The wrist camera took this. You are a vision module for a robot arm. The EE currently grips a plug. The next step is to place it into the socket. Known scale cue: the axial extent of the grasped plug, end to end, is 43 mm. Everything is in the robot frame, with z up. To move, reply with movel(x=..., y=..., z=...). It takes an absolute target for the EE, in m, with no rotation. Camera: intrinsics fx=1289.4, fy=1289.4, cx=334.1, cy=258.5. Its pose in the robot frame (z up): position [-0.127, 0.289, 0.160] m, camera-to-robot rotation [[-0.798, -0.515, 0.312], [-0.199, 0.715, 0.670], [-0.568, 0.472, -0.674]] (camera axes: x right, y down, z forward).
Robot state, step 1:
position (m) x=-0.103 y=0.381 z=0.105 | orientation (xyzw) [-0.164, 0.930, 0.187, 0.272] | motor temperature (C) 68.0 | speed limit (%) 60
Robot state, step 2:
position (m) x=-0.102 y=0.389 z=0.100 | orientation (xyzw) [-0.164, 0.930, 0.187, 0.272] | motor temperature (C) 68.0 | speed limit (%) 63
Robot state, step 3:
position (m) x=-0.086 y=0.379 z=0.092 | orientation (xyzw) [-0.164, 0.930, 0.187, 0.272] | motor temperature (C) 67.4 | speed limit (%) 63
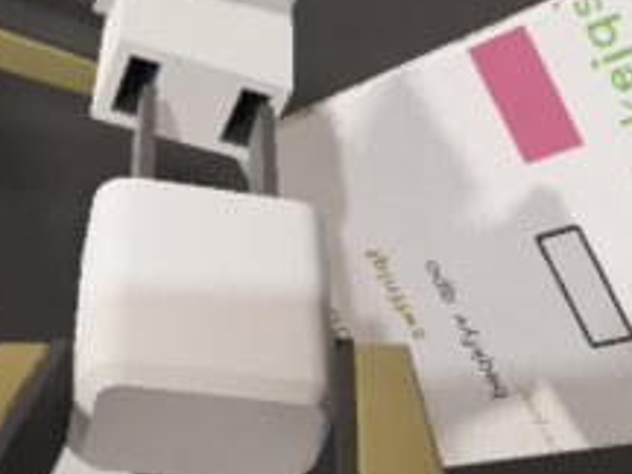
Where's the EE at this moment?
x=-0.086 y=0.379 z=0.092
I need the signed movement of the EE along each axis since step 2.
x=0.016 y=-0.010 z=-0.008
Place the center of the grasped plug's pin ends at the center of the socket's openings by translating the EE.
movel(x=-0.083, y=0.380, z=0.091)
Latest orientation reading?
[-0.164, 0.930, 0.187, 0.272]
